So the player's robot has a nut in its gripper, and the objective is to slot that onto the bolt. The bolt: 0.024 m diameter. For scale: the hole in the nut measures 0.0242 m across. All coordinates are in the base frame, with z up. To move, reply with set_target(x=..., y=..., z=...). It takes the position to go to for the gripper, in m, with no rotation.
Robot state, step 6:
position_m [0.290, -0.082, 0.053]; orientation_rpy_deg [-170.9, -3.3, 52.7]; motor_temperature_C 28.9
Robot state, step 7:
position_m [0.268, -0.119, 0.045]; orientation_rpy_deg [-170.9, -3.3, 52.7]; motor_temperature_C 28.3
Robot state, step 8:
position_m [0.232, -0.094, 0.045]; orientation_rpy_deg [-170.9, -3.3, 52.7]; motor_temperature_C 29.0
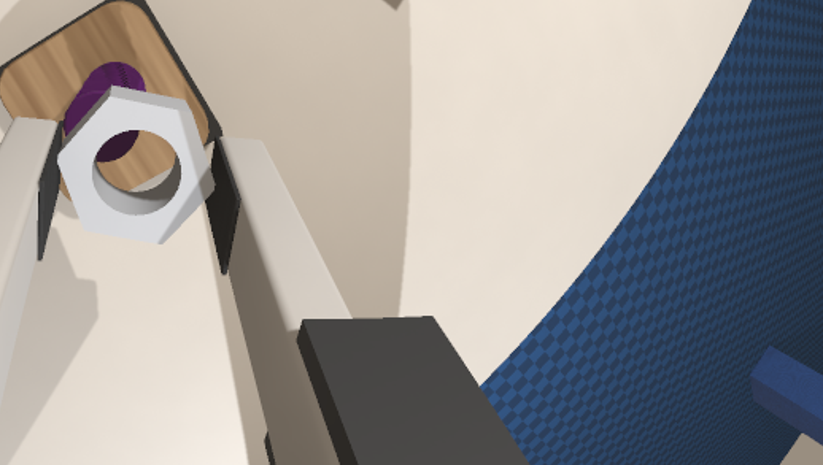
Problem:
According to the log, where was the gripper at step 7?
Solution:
[0.268, -0.119, 0.045]

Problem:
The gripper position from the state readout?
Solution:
[0.232, -0.094, 0.045]
